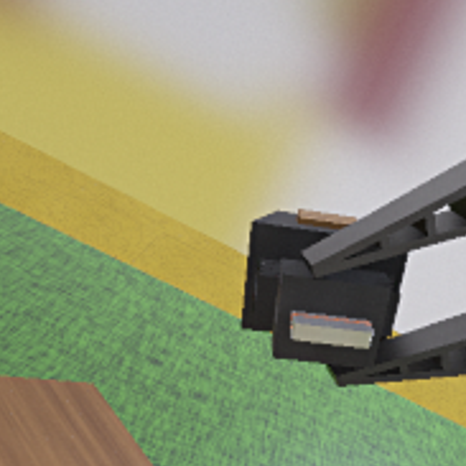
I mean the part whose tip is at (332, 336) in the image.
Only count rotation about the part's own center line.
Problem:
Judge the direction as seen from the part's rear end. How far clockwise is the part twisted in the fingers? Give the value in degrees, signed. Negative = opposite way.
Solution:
-21
